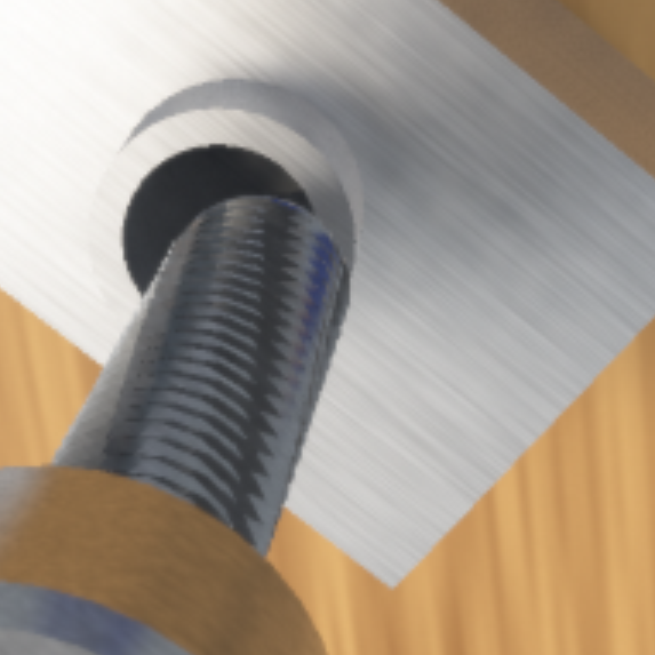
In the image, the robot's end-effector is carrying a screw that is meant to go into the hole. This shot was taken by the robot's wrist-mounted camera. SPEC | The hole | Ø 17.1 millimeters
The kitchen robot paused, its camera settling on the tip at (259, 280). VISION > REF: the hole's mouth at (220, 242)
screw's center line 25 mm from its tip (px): (207, 399)
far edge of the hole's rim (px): (187, 330)
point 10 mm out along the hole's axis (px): (205, 277)
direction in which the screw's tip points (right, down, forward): [0.21, -0.46, 0.86]
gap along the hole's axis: 2 mm
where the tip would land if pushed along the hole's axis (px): (261, 274)
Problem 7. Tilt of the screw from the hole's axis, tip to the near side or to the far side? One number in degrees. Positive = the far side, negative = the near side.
-4
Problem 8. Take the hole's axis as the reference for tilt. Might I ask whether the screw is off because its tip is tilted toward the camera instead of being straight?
Yes
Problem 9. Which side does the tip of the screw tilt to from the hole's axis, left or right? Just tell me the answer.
right
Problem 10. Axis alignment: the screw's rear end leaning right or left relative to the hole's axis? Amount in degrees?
2° left
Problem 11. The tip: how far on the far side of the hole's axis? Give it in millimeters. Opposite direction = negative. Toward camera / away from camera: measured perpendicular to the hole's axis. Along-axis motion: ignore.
1
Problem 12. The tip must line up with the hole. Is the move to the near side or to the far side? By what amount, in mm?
1 mm to the near side
